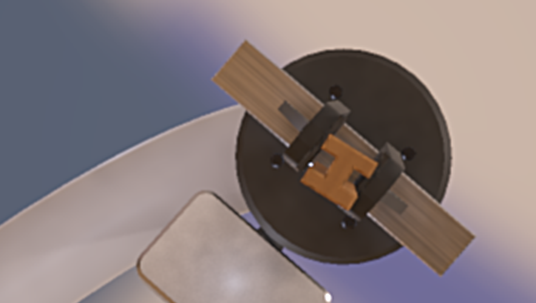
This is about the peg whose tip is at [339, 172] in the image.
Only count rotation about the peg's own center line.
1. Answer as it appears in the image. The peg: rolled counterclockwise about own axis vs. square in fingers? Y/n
yes
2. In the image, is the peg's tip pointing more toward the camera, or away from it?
toward
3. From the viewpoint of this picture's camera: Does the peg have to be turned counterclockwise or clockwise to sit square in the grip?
clockwise
